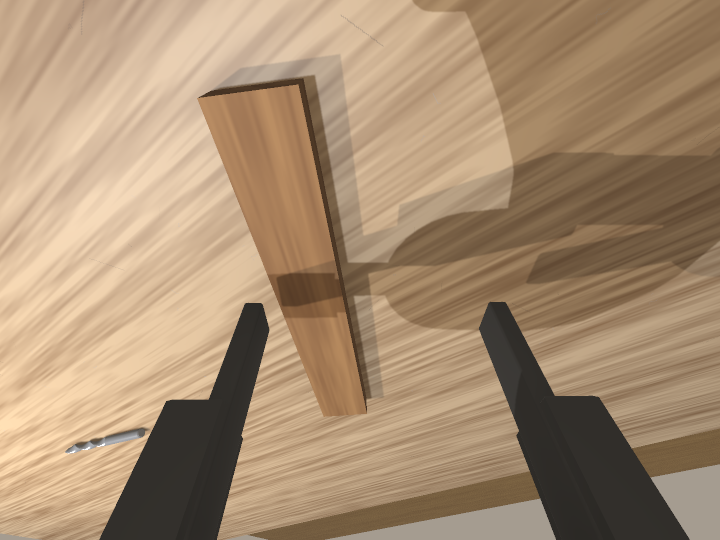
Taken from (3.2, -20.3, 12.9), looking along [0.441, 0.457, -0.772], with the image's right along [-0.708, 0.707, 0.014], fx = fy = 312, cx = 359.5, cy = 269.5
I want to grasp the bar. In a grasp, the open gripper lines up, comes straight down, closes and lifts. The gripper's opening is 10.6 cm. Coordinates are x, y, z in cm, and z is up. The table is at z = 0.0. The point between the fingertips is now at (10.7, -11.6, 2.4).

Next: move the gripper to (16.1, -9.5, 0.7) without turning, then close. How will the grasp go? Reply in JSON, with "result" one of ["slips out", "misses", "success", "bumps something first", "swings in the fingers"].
{"result": "success"}

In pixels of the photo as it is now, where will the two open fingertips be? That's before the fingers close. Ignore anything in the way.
(250, 351) and (416, 350)

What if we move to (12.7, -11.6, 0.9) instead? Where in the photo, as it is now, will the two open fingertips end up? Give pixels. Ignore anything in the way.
(251, 312) and (442, 311)

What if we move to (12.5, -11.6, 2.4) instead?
(247, 332) and (452, 330)

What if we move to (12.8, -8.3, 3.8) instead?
(291, 381) and (488, 380)

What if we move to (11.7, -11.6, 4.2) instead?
(246, 354) and (475, 352)

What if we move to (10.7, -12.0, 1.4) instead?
(264, 295) and (471, 294)
